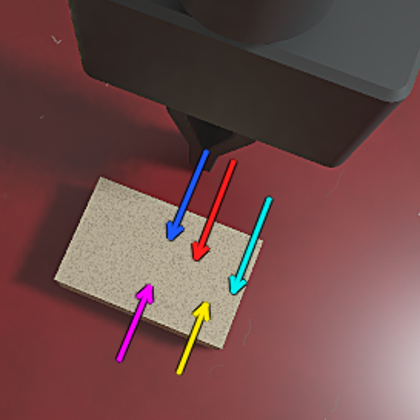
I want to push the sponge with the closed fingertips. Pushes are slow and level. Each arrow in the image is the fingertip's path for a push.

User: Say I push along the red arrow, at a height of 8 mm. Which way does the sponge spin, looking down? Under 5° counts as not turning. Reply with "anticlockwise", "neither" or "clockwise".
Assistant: clockwise

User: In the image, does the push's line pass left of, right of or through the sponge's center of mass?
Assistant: Right of it

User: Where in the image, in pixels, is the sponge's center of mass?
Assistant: [158, 264]

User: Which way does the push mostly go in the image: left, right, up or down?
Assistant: down

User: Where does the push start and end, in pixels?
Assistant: From [233, 161] to [196, 257]
